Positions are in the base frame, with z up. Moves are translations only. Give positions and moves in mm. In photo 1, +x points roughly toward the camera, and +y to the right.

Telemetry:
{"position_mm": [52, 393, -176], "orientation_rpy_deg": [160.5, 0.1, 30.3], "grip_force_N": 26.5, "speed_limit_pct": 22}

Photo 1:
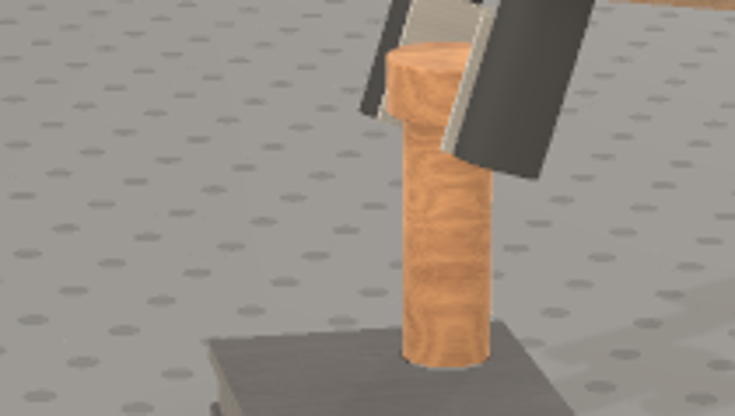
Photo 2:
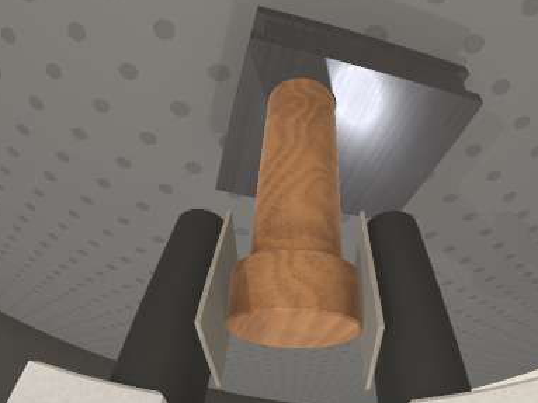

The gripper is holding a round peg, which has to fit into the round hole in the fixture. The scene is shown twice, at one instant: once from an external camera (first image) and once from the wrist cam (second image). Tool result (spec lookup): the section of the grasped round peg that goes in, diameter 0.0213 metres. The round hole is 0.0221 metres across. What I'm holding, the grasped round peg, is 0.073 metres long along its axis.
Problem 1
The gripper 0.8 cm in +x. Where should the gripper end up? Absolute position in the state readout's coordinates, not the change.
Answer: [60, 393, -176]
